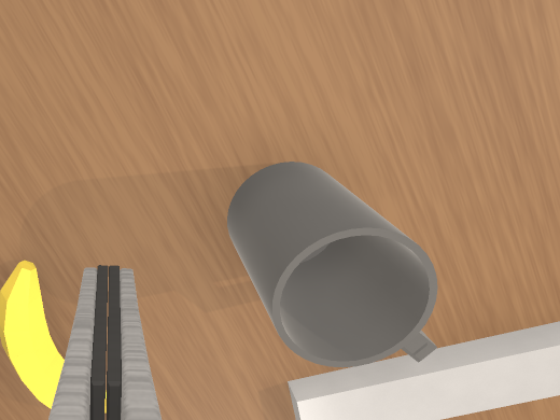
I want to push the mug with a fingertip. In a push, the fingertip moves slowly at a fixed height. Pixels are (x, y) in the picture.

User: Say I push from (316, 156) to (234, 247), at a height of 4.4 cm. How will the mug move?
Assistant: It slides, and turns counterclockwise by about 40° (seen from above).
